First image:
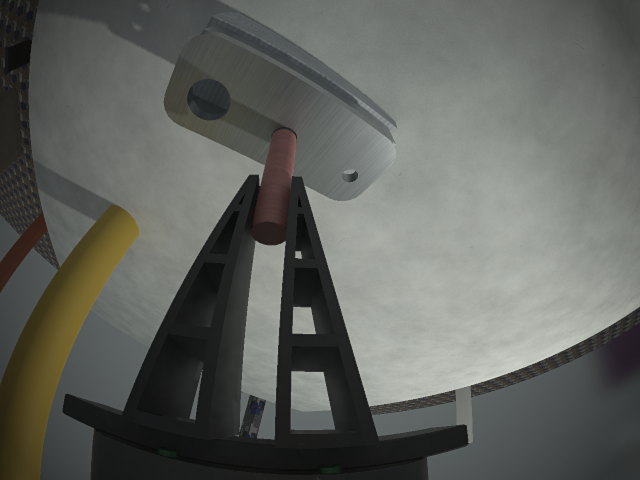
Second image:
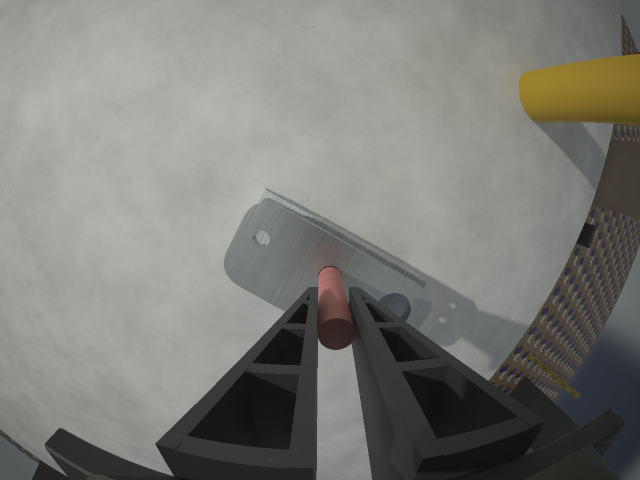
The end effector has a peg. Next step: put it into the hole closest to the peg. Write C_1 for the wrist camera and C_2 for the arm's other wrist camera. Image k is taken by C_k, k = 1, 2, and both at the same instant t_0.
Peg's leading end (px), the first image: [283, 139]
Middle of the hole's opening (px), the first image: [284, 138]
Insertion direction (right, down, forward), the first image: [-0.02, -0.78, 0.63]
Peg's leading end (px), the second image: [330, 277]
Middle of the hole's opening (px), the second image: [330, 277]
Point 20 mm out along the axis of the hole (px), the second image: [331, 290]
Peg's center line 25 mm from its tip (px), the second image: [332, 294]
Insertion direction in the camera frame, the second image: [0.00, -0.18, 0.98]
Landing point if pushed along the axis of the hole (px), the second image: [330, 277]
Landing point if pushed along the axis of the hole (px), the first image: [284, 138]
